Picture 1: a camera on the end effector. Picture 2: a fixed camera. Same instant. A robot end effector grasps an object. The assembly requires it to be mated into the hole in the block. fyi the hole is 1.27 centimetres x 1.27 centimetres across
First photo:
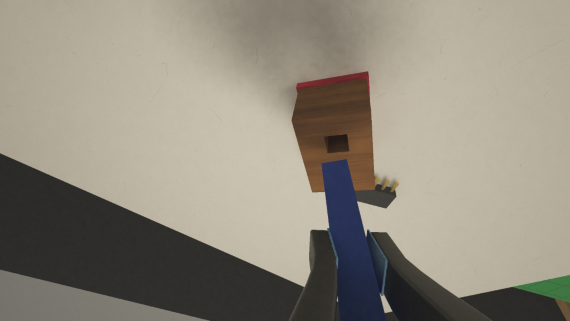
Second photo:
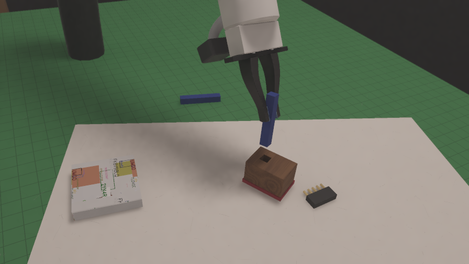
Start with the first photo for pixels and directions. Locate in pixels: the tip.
(335, 170)

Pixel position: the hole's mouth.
(336, 144)

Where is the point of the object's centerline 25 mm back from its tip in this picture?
(342, 209)

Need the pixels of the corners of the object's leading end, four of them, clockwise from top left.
(321, 163), (346, 159), (349, 177), (325, 181)

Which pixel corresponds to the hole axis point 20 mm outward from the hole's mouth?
(336, 169)

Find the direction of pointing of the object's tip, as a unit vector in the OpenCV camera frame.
[0.03, -0.62, 0.78]

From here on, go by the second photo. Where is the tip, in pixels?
(265, 144)

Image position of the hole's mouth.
(265, 158)

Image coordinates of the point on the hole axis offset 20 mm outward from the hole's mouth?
(267, 147)

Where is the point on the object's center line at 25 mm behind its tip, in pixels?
(267, 128)

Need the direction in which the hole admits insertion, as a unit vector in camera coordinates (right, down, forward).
[-0.07, 0.78, 0.62]

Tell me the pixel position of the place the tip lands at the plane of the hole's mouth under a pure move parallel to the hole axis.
(263, 157)

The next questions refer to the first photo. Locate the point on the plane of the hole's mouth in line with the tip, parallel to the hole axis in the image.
(336, 139)

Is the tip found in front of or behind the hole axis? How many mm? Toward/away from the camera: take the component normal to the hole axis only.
3.8 mm in front

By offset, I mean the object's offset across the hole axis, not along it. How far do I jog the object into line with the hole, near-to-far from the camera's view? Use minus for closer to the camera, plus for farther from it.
+3.8 mm

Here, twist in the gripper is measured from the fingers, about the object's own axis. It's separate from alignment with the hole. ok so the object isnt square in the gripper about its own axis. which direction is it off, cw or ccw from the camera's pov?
ccw

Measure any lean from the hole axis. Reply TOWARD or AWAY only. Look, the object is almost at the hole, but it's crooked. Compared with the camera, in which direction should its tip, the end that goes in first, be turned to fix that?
TOWARD

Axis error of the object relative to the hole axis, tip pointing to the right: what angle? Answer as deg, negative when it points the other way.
-8

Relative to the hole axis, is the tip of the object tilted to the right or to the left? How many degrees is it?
8° left

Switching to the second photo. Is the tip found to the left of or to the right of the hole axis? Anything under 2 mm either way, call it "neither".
Left

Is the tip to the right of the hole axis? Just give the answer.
No
